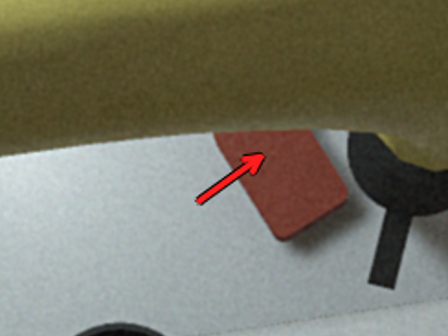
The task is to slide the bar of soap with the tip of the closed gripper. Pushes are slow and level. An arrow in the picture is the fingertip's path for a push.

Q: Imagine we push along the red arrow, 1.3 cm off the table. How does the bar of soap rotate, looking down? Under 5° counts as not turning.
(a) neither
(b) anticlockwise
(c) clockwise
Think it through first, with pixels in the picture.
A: The push goes from (199, 200) to (260, 156).
In the picture, it goes mostly right.
The center of mass is at (280, 166).
The push's line passes above the center of mass.
Pushing right, above the center of mass, turns it clockwise.
Answer: c
